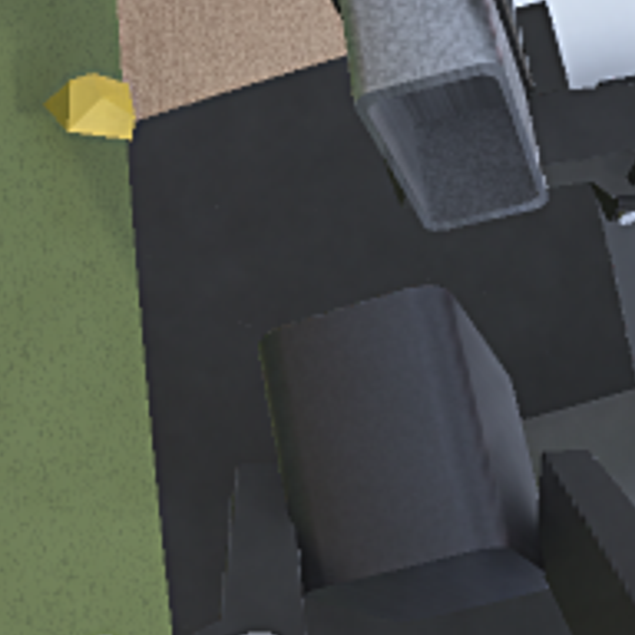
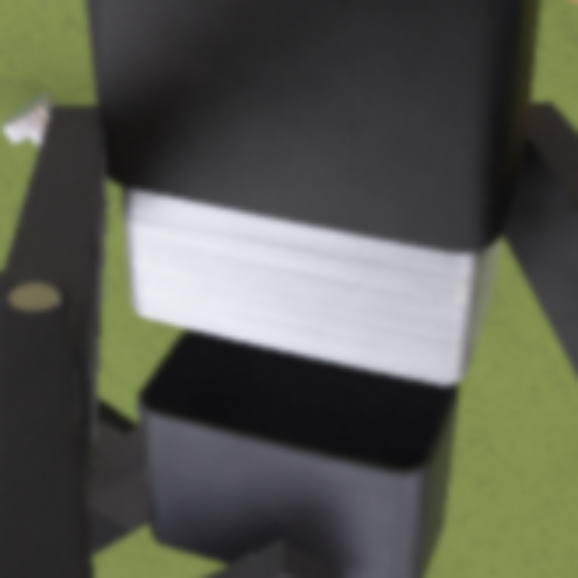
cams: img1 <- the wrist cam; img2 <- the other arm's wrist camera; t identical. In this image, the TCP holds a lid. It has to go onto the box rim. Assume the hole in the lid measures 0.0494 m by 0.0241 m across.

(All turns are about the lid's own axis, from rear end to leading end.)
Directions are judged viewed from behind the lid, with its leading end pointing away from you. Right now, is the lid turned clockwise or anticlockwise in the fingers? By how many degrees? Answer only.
22° anticlockwise
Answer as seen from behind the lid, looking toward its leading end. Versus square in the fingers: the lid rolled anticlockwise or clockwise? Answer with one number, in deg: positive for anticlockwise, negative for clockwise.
+22
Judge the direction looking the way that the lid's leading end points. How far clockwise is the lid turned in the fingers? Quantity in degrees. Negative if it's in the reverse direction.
-22
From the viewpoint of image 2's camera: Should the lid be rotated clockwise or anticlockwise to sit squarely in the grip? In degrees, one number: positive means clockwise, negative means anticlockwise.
-22
